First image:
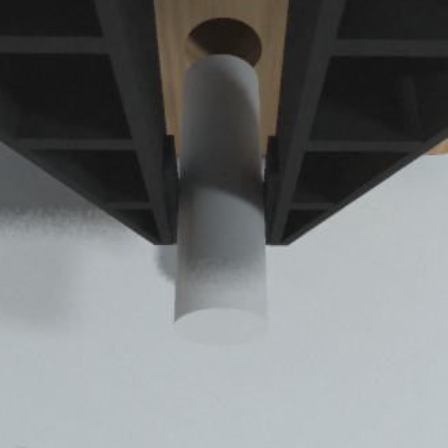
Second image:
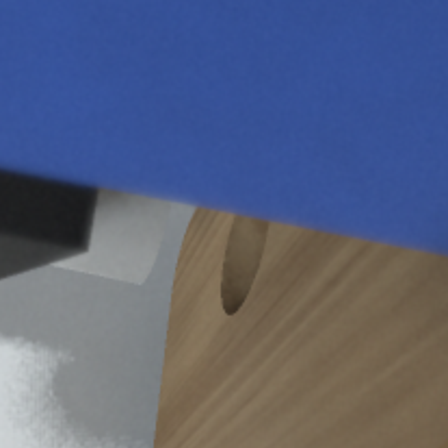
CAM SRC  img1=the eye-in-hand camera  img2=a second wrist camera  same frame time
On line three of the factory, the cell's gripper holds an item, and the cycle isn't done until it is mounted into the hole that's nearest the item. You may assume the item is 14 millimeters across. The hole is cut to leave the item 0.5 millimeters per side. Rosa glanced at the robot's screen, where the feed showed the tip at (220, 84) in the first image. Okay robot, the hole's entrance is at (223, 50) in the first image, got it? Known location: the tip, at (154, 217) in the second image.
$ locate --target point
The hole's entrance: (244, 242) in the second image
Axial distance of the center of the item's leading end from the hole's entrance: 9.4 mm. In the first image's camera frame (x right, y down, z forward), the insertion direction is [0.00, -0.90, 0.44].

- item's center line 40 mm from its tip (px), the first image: (221, 275)
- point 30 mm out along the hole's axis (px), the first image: (223, 177)
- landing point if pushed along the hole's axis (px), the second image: (247, 236)
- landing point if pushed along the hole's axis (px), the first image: (220, 47)
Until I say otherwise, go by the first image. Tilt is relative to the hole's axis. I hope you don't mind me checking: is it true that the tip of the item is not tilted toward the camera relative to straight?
Yes
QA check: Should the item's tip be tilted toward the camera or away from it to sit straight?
The tip should be tilted 2° toward the camera.
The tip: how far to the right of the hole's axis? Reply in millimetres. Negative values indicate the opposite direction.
-0.5
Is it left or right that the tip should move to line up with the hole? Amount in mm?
right, 0.5 mm
